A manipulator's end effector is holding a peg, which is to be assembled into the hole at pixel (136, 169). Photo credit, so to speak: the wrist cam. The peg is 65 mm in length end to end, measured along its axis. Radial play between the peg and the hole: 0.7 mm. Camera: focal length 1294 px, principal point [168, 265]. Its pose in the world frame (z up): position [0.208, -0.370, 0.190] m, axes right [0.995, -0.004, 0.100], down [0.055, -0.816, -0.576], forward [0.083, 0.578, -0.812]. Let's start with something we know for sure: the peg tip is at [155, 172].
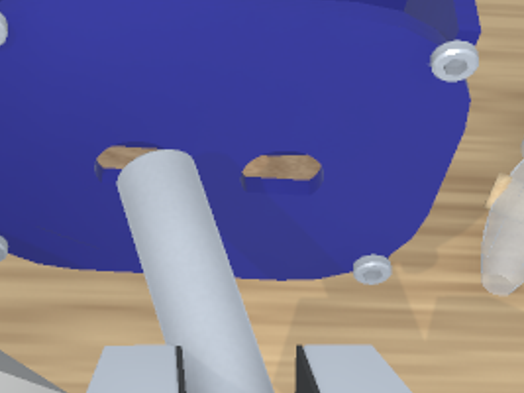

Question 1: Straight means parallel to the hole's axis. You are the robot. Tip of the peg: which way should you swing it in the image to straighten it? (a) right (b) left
a
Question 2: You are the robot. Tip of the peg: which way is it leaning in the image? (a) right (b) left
b
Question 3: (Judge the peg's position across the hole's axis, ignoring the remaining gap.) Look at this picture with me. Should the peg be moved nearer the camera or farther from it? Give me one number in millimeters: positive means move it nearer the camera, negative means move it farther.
-12 mm
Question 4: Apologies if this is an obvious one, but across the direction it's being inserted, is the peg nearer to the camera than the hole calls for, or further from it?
nearer
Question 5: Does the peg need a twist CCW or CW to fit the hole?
It needs a 4.9° twist CW.
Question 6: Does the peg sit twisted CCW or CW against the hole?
It sits twisted 4.9° CCW.
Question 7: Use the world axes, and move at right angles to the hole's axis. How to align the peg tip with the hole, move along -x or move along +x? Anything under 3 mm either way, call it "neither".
neither
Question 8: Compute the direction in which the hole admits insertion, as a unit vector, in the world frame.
[0.00, 1.00, 0.00]
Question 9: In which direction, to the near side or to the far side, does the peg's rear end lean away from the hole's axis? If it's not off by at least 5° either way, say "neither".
neither
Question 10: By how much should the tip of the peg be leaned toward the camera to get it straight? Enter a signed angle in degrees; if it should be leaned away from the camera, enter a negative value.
-3.8°
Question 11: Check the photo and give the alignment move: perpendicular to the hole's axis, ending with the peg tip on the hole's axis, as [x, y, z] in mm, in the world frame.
[-1.7, 0.0, -11.8]
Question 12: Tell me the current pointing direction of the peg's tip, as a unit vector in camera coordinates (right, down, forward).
[-0.26, -0.82, 0.50]
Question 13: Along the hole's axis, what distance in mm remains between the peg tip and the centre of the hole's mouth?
10 mm
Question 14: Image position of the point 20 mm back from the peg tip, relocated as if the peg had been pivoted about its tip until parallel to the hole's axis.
[154, 298]
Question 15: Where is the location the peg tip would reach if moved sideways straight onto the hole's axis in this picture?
[135, 225]
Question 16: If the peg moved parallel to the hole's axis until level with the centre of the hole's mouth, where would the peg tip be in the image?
[155, 114]
